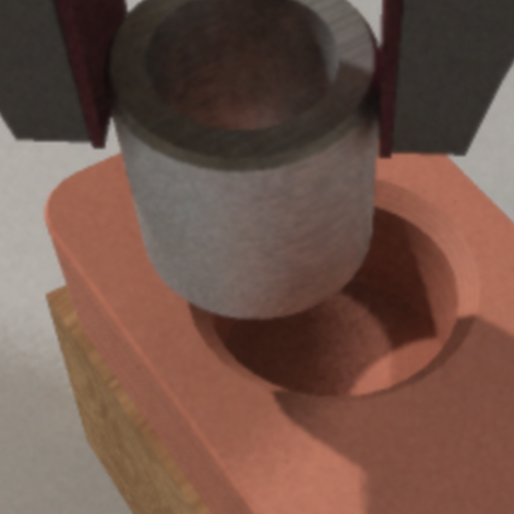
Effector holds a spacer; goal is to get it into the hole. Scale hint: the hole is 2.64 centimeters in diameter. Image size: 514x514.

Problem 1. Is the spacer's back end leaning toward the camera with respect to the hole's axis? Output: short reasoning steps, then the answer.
Leading end at (257, 223)
10 mm back along its center line: (250, 142)
If it were straight, that would be at (250, 136)
The difference has a component of 5.7 px toward the camera
At about 8.49 px/mm, that's 5.7 / 8.49 = 0.7 mm
Its back end leans asin(0.7 / 10) = 4° that way, so its leading end points away from the camera
Answer: yes
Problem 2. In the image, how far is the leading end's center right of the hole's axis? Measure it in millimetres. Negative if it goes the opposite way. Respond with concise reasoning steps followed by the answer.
Leading end at (257, 223), hole at (333, 280)
Gap along the axis ≈ 10.6 mm
Pushed straight in, it lands at (263, 299)
Its miss has a component of 70.5 px left
Scale that way ≈ 9.72 px/mm
Offset = 70.5 / 9.72 = 7.3 mm
Answer: -7.3
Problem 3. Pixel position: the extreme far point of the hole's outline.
(328, 186)
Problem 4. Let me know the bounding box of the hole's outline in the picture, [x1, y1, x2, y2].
[206, 187, 460, 384]
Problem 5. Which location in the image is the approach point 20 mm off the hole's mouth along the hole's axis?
(336, 120)
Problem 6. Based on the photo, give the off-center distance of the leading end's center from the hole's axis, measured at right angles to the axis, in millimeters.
7.6 mm
